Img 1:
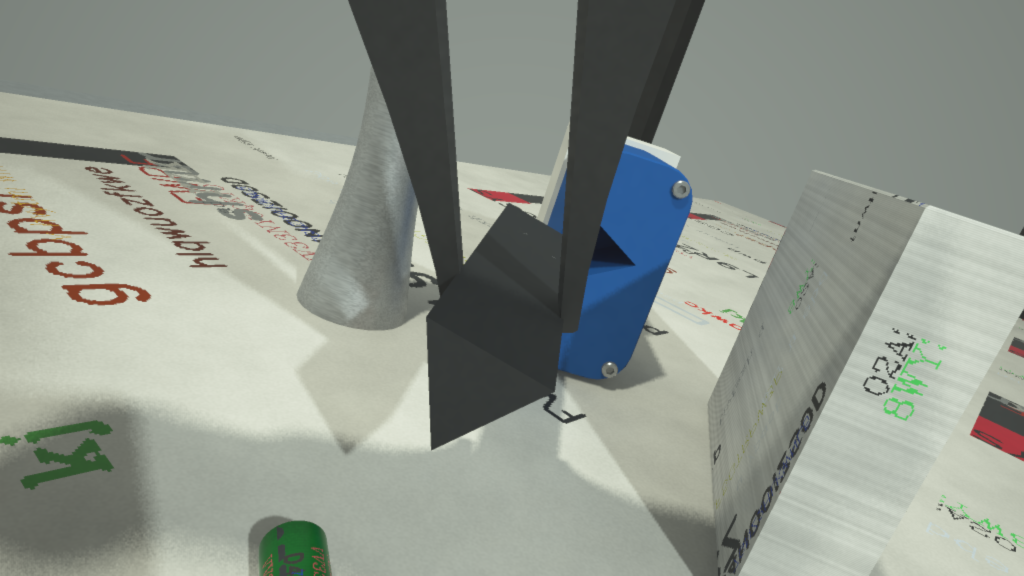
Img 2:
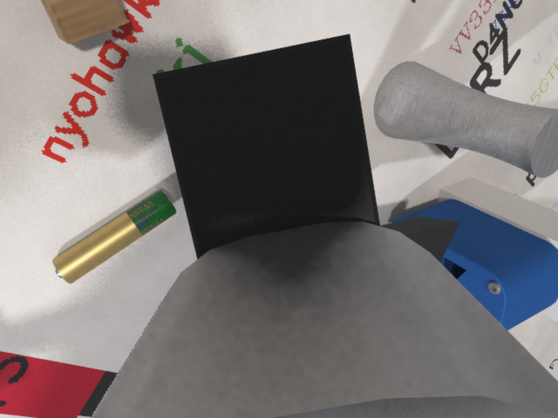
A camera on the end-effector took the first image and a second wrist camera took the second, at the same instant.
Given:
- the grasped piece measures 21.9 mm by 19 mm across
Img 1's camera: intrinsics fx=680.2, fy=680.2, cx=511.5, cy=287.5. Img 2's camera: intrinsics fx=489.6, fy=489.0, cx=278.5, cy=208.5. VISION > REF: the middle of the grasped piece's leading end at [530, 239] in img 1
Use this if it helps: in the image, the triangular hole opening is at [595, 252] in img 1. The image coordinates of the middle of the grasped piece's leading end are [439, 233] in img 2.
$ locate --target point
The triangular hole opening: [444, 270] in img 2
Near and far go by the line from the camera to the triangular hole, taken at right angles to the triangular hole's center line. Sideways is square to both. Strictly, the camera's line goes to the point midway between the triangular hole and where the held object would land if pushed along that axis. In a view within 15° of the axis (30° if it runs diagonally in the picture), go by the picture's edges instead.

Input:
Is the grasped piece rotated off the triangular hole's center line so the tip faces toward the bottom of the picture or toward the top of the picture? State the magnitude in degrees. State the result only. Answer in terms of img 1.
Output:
Down, 1°

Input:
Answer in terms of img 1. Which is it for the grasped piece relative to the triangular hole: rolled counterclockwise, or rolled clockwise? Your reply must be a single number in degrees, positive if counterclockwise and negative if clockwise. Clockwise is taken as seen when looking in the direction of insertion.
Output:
18

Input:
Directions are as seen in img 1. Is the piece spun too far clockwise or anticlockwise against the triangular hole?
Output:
anticlockwise

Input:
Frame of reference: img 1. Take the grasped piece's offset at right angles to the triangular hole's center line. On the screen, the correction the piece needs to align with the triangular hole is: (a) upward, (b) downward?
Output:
(b) downward

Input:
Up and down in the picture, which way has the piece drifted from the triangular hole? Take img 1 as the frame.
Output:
Up

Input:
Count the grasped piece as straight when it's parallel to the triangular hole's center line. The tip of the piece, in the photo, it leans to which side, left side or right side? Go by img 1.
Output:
right
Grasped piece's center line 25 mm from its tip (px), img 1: [522, 259]
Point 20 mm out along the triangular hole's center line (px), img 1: [603, 271]
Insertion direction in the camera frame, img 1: [0.00, -0.30, 0.95]
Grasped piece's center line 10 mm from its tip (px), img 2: [422, 237]
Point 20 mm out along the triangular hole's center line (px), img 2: [411, 285]
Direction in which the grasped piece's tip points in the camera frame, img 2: [0.86, -0.16, 0.48]
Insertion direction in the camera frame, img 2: [0.86, -0.27, 0.44]
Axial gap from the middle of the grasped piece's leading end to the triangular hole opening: 5.5 mm
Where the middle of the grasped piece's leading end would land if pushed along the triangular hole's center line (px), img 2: [448, 229]
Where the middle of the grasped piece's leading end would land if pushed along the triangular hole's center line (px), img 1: [529, 235]
